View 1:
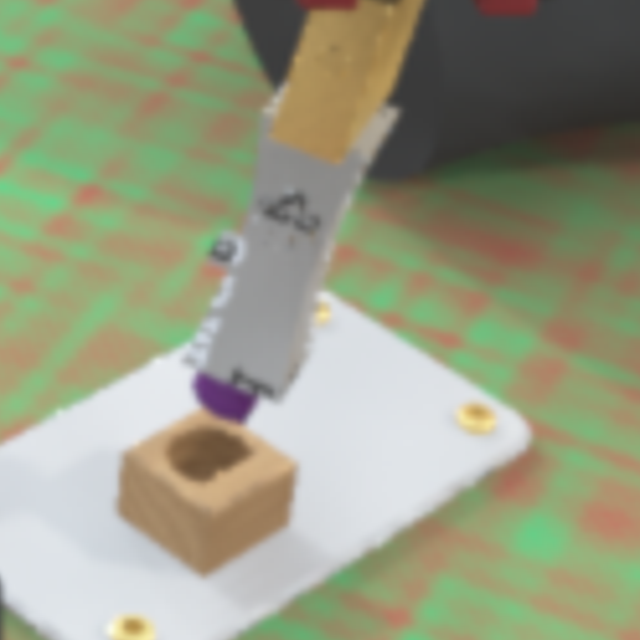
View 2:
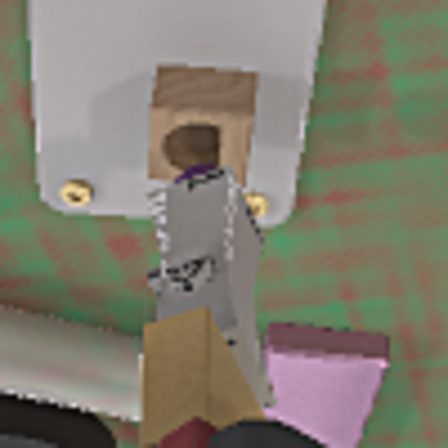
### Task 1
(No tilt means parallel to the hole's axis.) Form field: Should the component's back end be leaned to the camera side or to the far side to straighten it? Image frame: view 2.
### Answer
The back end should be leaned 10° to the far side.

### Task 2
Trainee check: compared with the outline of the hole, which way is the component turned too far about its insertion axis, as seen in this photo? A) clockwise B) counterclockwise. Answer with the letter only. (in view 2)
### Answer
B

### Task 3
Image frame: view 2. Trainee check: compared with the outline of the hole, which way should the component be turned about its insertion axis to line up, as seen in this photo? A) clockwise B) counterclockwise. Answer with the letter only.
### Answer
A

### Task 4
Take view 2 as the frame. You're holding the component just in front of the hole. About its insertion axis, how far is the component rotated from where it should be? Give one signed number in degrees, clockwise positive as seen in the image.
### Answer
-25°

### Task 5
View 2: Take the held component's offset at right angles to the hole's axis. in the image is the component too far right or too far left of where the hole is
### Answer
too far right

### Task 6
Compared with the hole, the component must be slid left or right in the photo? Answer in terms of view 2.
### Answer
Left

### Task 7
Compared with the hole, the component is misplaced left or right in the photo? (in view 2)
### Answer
Right

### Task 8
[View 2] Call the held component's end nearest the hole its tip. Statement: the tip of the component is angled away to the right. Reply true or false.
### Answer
false

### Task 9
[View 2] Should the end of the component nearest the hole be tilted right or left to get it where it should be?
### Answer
right
